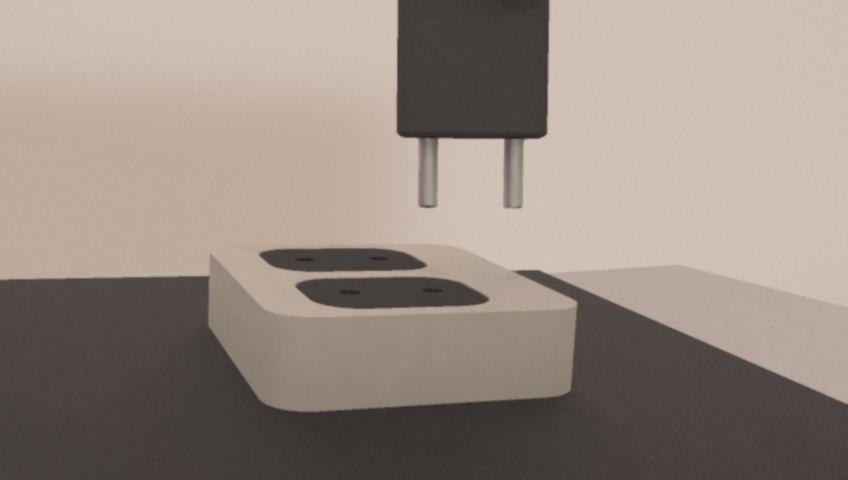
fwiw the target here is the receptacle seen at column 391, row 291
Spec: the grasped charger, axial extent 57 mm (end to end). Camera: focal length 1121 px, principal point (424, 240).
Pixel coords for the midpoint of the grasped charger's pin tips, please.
(470, 208)

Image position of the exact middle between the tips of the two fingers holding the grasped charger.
(485, 10)

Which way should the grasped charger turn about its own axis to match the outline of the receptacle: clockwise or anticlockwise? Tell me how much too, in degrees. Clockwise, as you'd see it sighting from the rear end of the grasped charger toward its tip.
anticlockwise, 21°

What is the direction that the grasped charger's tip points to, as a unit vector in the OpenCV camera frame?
[-0.01, 1.00, 0.05]

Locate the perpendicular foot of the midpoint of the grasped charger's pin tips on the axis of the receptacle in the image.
(395, 209)

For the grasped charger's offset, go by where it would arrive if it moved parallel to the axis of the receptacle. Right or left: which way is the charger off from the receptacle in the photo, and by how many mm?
Right, 16.4 mm

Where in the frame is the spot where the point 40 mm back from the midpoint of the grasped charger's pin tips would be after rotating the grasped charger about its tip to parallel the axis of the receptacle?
(480, 25)

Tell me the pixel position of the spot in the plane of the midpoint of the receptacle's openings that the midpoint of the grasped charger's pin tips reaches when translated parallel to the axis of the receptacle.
(465, 287)

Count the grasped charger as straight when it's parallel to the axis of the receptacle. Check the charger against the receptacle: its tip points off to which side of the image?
Right

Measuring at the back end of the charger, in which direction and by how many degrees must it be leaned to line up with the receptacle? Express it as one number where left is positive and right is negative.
-2°

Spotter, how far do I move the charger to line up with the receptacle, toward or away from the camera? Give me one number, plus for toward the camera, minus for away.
+8.5 mm

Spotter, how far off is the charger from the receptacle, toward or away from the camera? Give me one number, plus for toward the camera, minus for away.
-8.5 mm

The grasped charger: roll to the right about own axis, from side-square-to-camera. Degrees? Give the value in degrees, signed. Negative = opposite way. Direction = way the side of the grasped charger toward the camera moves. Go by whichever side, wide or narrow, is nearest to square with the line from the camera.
1

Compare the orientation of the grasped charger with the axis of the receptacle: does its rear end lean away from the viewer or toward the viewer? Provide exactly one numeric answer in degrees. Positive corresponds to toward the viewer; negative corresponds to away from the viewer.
-6

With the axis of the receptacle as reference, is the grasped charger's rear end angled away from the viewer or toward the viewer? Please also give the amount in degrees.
away, 6°
